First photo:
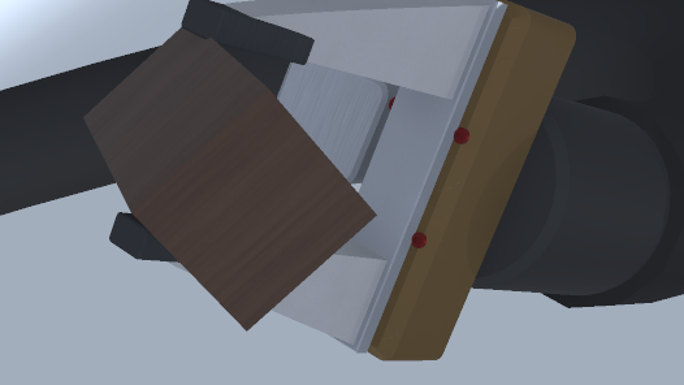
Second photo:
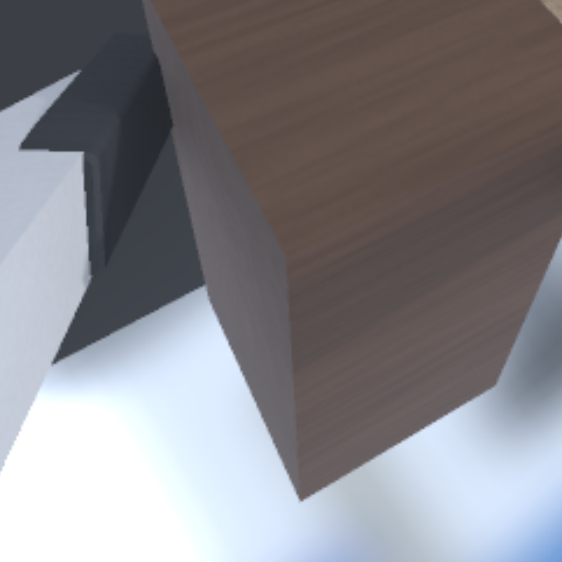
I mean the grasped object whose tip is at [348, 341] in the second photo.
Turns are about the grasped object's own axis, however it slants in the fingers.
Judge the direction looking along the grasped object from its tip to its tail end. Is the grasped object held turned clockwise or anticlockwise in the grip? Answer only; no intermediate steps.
clockwise

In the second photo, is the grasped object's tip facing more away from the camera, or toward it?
away

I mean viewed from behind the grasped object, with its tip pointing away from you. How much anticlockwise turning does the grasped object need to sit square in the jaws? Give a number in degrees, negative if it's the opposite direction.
-29
